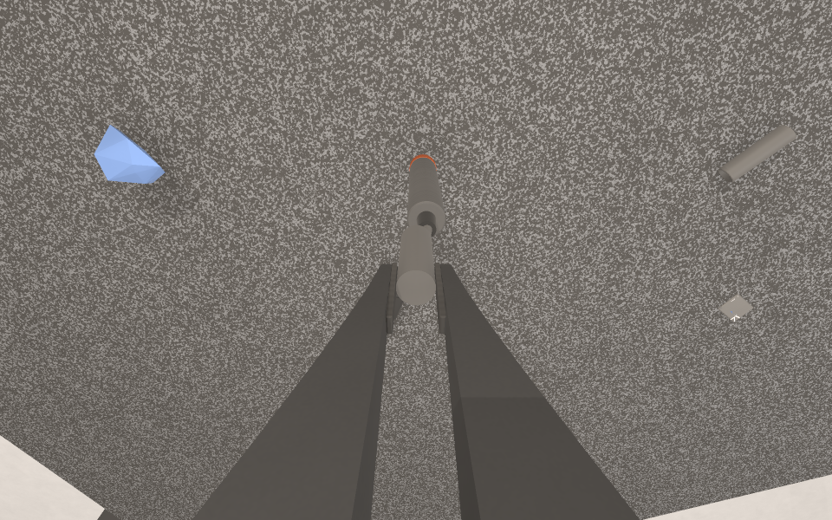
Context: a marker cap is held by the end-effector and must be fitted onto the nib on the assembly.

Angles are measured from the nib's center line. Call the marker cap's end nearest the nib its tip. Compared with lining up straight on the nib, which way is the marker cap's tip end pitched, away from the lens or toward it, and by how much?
Away from the lens, 2°

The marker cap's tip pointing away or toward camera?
away

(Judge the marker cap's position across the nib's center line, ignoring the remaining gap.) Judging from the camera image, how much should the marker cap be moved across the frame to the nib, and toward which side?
4.0 mm toward the right
